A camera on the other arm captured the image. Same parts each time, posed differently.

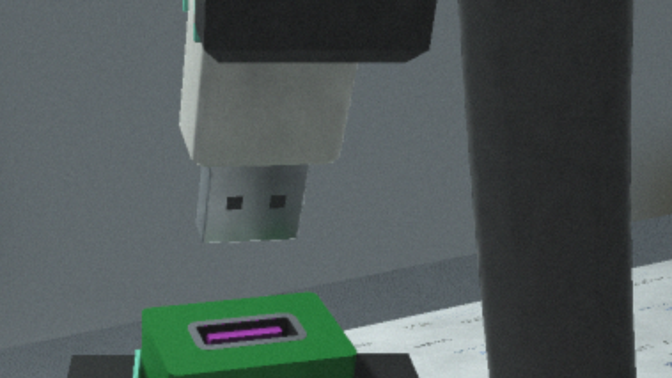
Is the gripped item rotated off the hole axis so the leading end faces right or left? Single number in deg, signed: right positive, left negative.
-3

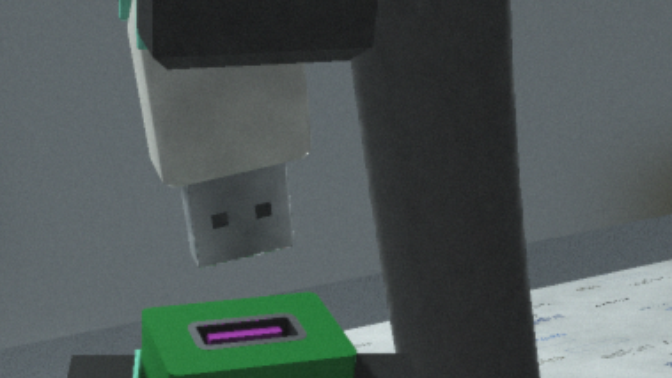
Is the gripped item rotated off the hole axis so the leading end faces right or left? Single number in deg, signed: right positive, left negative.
10

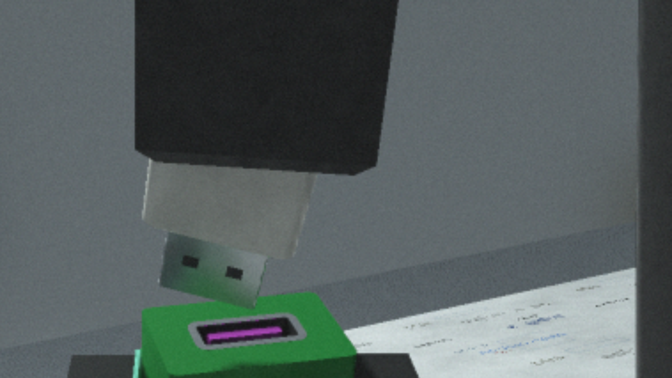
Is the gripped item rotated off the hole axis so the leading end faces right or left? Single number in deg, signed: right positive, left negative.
-7

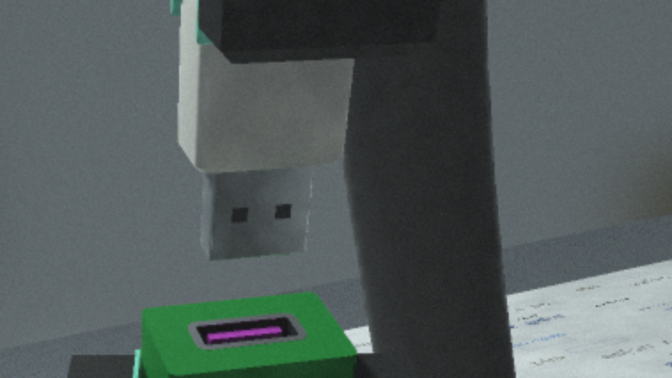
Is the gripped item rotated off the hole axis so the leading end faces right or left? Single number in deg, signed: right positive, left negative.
0

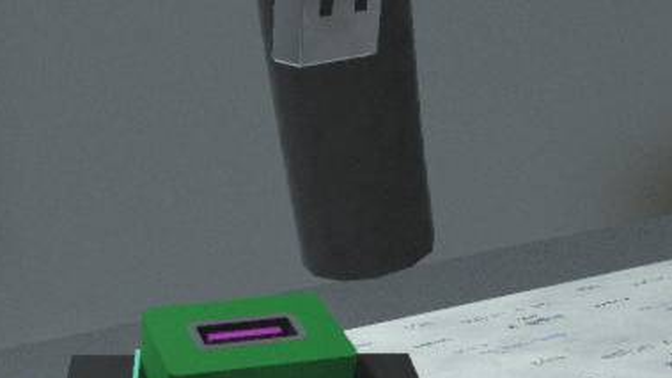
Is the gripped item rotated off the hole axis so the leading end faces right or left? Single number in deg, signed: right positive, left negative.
2

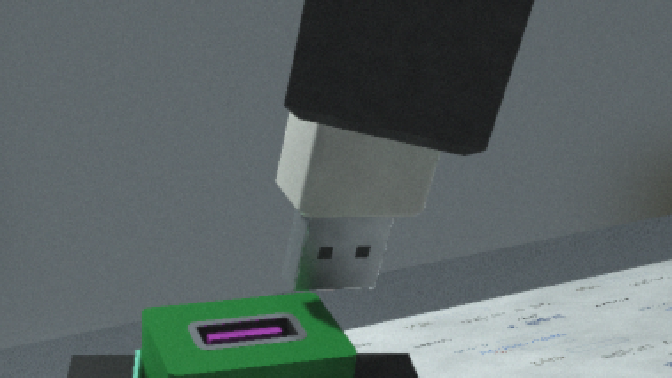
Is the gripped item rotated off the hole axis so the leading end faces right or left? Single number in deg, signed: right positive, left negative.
-7

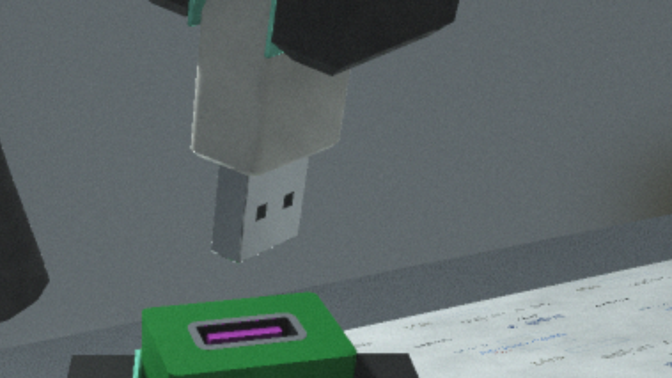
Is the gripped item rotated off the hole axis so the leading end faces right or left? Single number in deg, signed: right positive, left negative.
-3

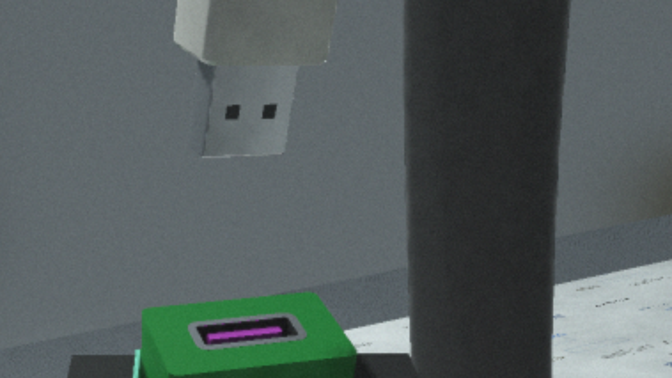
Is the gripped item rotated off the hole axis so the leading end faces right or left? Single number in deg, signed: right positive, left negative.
-5
